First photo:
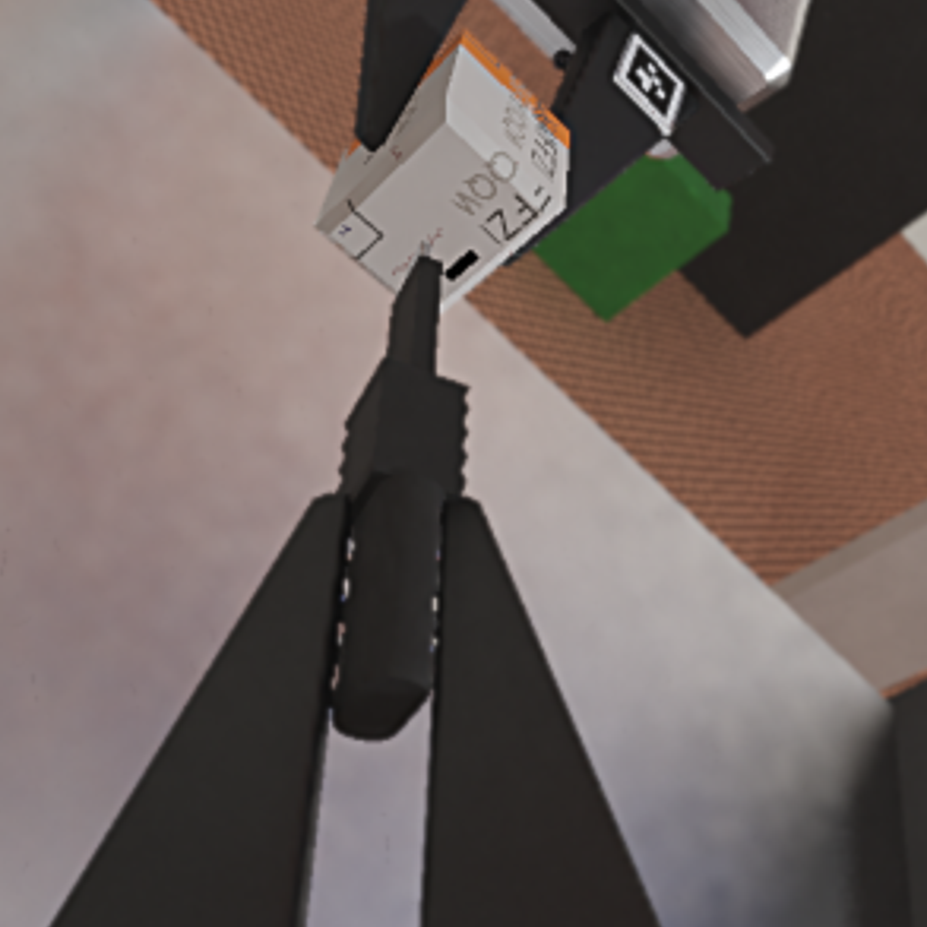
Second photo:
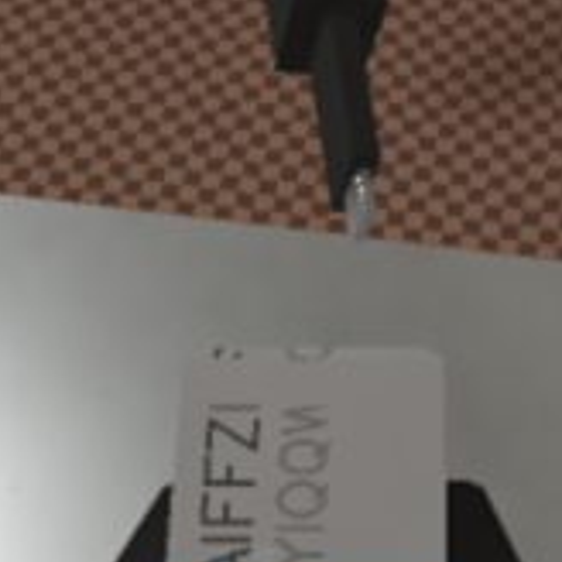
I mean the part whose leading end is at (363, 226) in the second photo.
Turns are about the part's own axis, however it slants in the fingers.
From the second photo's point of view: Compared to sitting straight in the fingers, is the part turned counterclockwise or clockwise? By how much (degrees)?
25° counterclockwise
